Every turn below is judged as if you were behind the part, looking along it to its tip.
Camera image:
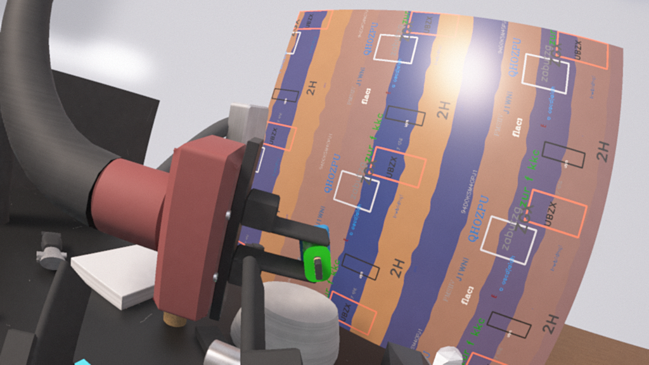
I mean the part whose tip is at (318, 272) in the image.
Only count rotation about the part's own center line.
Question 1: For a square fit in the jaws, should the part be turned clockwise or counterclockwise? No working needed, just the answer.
Counterclockwise
